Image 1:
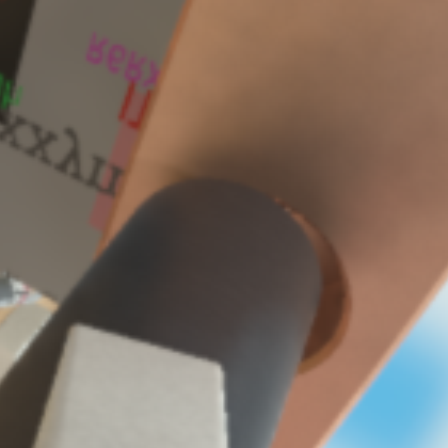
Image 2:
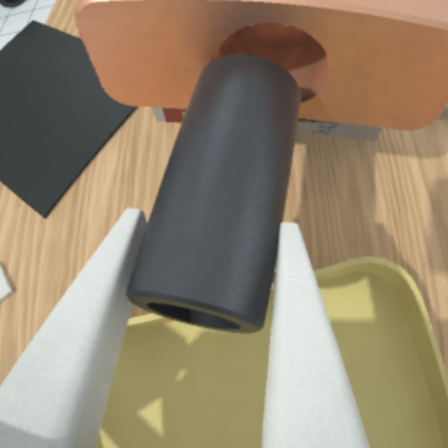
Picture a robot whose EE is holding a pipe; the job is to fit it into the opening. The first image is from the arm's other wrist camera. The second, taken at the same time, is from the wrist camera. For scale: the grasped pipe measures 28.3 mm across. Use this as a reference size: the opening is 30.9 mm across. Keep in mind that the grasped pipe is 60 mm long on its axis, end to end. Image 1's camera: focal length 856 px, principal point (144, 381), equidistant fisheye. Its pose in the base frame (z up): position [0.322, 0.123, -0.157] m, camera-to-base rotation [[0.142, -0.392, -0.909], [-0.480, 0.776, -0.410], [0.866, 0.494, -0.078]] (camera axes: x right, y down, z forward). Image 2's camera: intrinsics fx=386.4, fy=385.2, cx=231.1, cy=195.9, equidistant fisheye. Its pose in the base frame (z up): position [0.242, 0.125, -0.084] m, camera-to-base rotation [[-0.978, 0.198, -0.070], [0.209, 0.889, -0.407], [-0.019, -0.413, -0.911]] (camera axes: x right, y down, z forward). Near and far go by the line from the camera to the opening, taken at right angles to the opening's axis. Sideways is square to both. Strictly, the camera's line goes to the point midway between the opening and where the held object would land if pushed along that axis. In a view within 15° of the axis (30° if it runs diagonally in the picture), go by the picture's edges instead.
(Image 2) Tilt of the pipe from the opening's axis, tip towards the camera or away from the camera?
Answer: away

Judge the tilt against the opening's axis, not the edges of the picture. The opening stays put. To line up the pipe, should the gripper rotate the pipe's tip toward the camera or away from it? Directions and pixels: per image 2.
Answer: Rotate the tip 3° toward the camera.

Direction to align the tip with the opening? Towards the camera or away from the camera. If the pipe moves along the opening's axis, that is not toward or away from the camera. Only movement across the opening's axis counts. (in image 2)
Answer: towards

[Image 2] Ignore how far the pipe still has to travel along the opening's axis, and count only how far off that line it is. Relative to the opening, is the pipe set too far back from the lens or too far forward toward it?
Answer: Too far back from the lens, 3.3 mm.

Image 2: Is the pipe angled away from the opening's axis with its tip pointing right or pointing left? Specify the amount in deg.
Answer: 5° right

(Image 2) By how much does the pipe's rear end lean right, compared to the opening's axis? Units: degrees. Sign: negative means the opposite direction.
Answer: -5
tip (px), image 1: (218, 274)
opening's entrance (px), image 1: (239, 288)
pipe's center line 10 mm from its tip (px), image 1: (197, 312)
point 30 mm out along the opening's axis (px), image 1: (157, 422)
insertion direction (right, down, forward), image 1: [0.41, -0.61, 0.68]
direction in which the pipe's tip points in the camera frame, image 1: [0.33, -0.58, 0.75]
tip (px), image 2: (248, 93)
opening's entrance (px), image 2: (272, 69)
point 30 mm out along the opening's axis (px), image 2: (265, 163)
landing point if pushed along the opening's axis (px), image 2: (250, 75)
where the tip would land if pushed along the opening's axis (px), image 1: (234, 249)

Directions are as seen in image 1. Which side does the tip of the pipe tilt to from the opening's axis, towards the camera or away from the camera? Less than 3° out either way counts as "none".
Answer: away

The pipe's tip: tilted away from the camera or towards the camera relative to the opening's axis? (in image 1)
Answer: away
